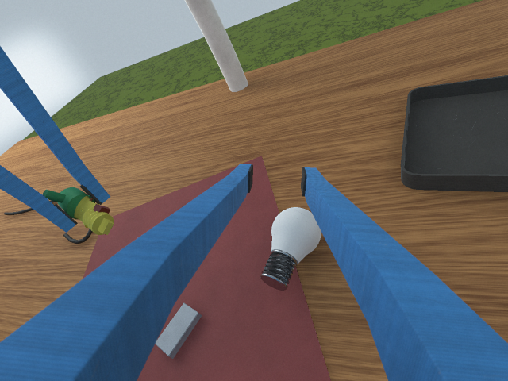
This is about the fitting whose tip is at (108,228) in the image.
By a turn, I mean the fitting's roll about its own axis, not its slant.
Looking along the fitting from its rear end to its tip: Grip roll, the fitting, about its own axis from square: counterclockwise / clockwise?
Clockwise
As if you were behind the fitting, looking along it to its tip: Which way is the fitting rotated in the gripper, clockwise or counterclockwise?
Clockwise
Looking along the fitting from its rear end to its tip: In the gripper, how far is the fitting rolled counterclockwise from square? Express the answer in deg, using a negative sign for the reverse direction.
-27
